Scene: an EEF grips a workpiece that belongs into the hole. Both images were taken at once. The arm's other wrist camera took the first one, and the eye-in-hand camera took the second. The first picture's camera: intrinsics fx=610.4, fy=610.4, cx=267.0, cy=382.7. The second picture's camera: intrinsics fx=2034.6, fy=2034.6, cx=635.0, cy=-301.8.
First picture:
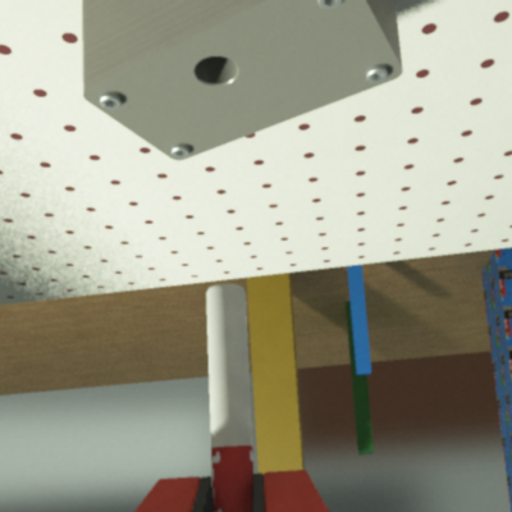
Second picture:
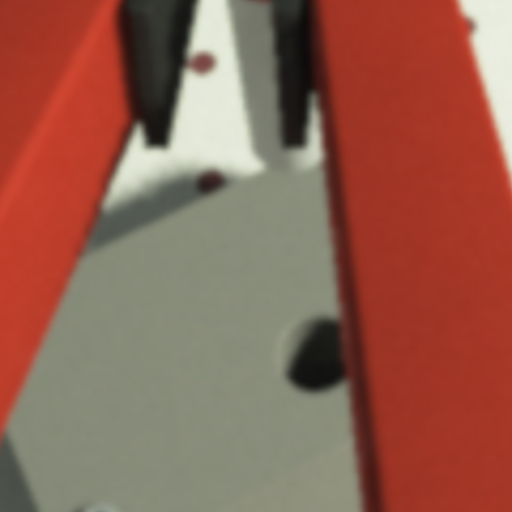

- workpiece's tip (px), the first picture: (225, 289)
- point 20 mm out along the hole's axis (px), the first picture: (220, 150)
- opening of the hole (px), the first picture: (216, 71)
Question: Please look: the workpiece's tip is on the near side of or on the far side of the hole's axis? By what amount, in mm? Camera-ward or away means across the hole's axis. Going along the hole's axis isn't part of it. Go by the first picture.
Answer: far side, 2.9 mm
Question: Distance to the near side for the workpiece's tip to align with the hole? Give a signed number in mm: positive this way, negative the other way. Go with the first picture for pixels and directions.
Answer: 2.9
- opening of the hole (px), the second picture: (317, 353)
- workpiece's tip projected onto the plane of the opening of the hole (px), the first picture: (214, 79)
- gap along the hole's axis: 52.1 mm
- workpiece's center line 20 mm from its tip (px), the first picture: (229, 377)
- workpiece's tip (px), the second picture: (290, 139)
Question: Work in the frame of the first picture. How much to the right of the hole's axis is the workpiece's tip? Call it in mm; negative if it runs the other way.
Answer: -0.6
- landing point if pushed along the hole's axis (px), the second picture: (324, 331)
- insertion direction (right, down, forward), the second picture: [-0.05, 0.64, 0.77]
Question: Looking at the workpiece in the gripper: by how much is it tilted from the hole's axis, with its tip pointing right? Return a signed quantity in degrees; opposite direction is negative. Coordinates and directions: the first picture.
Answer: 1
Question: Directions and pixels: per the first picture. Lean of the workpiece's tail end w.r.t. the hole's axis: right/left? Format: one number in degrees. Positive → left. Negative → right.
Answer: 1
